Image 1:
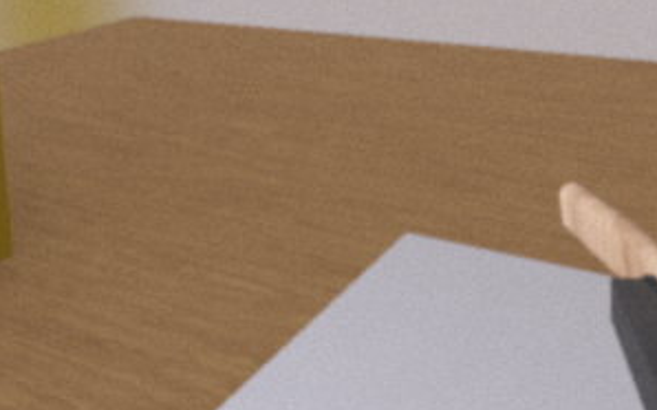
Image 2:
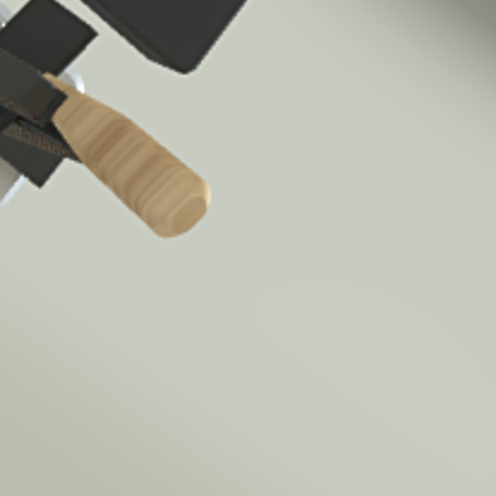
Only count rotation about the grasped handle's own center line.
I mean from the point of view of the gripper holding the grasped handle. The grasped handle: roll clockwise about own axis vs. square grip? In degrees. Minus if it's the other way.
-4

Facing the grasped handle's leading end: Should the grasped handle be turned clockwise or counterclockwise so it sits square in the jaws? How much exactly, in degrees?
Counterclockwise, 4°

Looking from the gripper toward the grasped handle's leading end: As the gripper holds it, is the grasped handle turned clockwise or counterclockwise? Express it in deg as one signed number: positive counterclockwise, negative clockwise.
4
